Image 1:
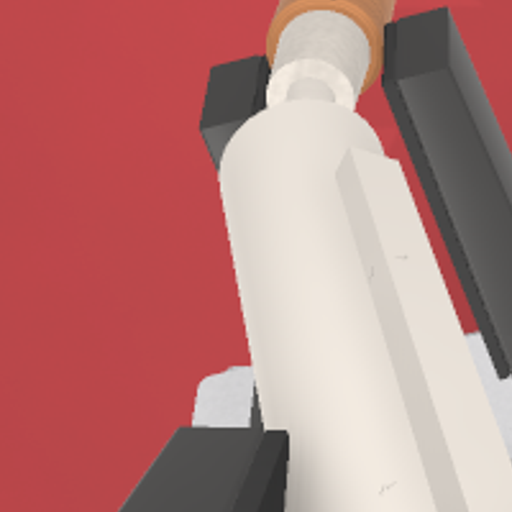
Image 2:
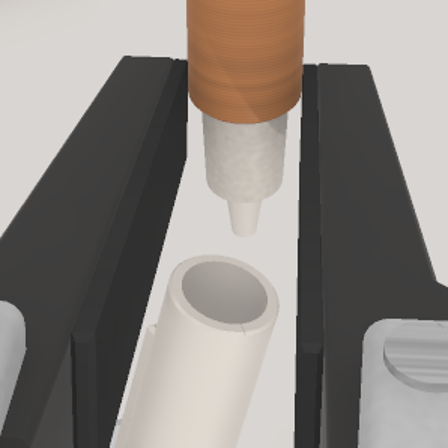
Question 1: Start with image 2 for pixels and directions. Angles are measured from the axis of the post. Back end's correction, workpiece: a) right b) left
a
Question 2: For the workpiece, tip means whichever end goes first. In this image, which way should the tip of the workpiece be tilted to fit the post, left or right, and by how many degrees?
Left, 14.0 degrees
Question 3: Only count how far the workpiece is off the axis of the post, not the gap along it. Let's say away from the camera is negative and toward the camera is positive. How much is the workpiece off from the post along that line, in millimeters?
-2.0 mm
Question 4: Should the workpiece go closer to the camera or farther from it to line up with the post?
Closer
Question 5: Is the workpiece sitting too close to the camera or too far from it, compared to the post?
Too far
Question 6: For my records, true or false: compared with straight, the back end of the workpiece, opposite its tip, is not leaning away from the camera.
True
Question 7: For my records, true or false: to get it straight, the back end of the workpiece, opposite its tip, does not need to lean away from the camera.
False
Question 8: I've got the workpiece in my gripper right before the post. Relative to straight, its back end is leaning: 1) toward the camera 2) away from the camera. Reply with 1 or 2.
1
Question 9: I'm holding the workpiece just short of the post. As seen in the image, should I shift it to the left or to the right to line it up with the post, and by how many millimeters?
To the right, 2.1 mm
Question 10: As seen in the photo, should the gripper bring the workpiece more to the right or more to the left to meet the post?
It should bring it more to the right.
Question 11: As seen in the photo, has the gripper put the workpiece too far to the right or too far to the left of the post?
It has put it too far to the left.
